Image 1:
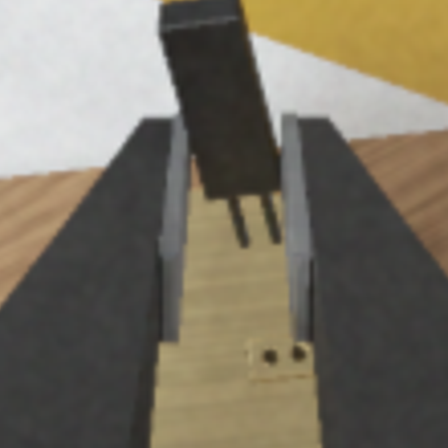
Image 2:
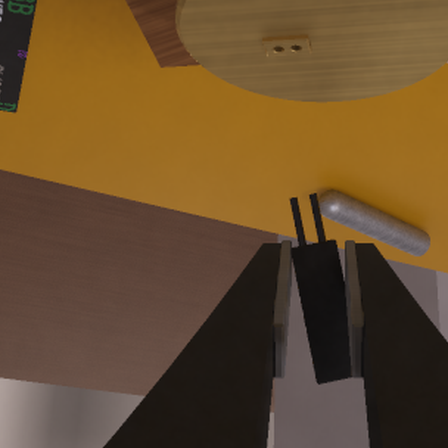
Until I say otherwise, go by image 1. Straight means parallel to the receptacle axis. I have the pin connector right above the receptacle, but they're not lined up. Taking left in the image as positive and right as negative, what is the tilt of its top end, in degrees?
12°
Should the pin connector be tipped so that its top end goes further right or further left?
right
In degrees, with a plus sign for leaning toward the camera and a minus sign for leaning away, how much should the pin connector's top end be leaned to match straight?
+17°
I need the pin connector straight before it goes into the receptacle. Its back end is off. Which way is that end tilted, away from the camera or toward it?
Away from the camera.
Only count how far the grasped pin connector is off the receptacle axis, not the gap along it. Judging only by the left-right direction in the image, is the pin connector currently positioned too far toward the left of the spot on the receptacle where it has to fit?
Yes
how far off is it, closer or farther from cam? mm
closer, 1.3 mm
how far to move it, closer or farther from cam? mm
farther, 1.3 mm
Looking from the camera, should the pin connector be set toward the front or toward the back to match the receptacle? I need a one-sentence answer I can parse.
It should be set toward the back.
